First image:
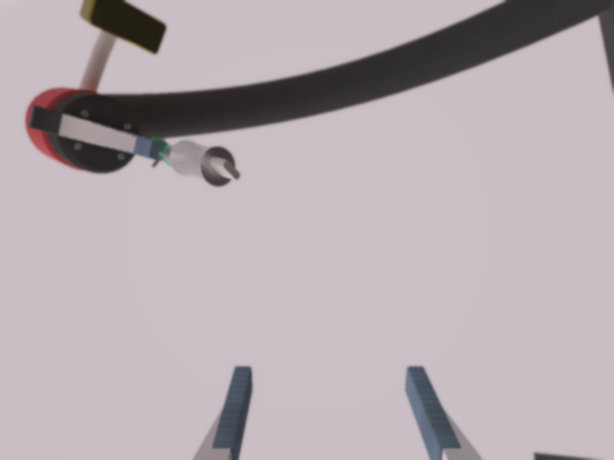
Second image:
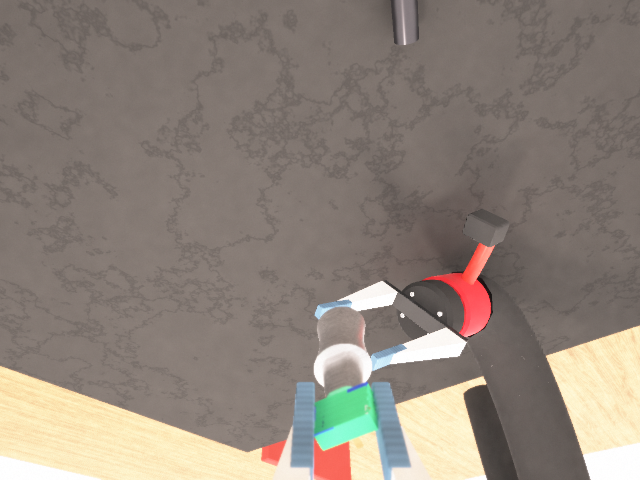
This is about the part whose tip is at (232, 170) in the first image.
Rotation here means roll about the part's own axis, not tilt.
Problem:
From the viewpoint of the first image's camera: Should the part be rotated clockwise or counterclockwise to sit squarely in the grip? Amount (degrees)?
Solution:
Counterclockwise, 26.8°
